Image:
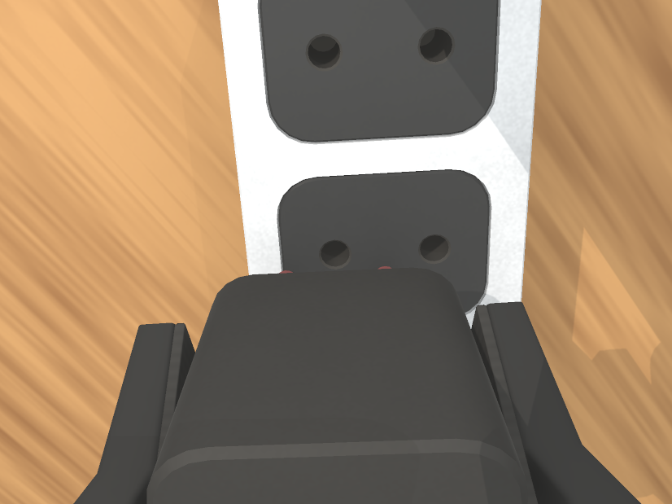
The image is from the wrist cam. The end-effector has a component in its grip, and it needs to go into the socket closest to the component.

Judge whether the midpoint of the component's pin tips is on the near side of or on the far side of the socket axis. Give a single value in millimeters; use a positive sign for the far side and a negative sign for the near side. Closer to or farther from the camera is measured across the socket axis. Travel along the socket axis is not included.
3.8
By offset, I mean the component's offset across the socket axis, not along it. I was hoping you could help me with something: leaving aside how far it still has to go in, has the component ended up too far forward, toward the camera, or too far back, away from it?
back
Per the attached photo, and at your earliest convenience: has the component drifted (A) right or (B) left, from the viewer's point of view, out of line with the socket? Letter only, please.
B
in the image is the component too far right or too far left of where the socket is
too far left
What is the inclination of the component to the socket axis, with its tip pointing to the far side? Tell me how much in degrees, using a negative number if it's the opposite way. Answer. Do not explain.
2.2
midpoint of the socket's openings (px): (384, 252)
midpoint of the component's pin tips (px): (335, 277)
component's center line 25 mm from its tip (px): (336, 350)
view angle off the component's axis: 27.3°
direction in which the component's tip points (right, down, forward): [0.02, -0.34, 0.94]
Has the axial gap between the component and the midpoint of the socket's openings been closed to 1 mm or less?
yes
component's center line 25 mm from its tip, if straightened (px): (340, 355)
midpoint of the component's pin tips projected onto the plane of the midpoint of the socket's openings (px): (335, 276)
